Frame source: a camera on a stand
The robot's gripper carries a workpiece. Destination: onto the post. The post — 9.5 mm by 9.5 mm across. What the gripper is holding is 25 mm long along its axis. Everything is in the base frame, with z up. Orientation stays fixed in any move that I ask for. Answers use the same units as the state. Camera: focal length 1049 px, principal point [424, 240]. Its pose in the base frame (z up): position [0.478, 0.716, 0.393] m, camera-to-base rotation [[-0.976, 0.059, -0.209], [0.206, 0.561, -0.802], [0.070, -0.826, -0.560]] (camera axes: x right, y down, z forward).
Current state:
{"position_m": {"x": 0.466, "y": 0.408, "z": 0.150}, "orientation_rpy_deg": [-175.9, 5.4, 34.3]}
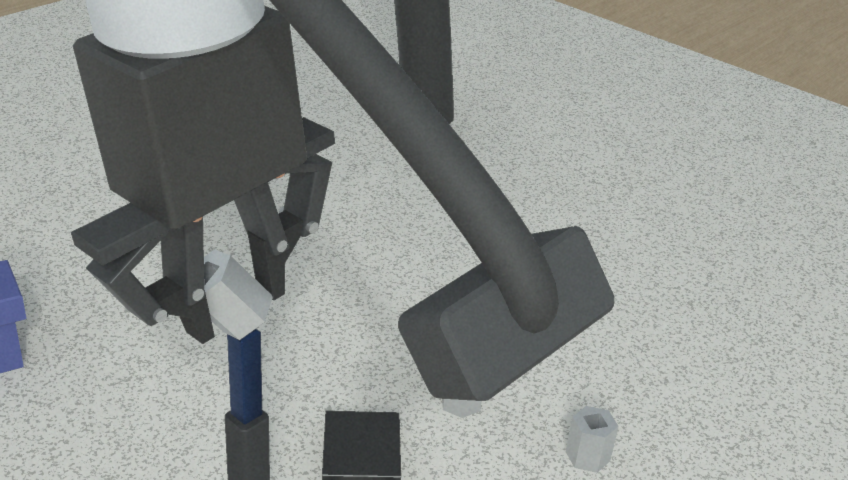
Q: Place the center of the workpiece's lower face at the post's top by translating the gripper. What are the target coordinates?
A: {"x": 0.468, "y": 0.405, "z": 0.141}
